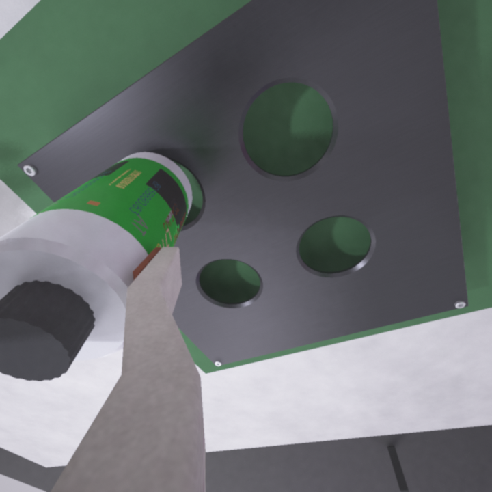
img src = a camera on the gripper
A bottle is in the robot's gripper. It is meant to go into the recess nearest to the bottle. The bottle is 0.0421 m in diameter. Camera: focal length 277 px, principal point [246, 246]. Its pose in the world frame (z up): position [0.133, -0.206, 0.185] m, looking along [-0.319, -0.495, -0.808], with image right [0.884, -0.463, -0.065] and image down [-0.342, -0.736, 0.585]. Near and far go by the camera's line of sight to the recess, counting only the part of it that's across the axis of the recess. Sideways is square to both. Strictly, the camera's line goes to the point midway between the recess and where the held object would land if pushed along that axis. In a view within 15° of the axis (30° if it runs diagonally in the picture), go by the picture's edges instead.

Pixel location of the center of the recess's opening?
[164, 197]
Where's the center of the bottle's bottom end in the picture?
[153, 191]
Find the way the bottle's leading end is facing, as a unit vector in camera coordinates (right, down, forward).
[0.00, -0.51, 0.86]
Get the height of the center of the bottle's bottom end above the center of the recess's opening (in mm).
7.8 mm
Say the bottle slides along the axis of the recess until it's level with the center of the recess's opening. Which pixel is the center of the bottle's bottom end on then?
[158, 185]
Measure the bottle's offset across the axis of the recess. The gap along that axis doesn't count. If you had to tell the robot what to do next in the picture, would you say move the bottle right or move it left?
I'd say move it right.
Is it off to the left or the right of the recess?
left
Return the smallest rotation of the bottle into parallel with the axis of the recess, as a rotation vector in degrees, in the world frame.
[3, -6, 0]
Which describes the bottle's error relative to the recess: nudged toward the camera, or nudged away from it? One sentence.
It's nudged toward the camera.
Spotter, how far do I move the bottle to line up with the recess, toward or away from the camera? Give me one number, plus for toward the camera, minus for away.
-3.7 mm
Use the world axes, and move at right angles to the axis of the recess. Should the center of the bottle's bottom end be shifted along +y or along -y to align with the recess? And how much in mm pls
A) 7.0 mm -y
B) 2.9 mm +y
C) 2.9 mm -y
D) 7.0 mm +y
A
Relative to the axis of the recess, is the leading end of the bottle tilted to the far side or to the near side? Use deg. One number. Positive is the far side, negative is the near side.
6
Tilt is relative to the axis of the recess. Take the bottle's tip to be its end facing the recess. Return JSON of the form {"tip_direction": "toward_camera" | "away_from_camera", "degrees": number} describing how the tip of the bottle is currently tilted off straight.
{"tip_direction": "away_from_camera", "degrees": 6}
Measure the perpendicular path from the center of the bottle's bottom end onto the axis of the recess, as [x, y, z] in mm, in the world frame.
[-1.2, -7.0, 0.0]
